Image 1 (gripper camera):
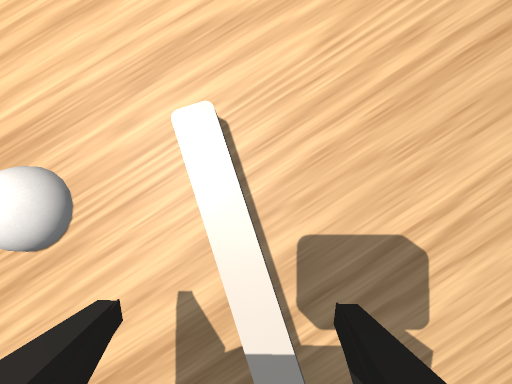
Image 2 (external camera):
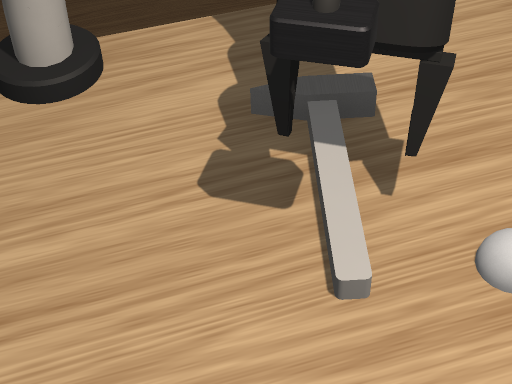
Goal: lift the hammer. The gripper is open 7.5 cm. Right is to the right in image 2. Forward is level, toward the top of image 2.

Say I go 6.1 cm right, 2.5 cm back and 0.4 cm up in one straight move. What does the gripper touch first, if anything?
Nothing
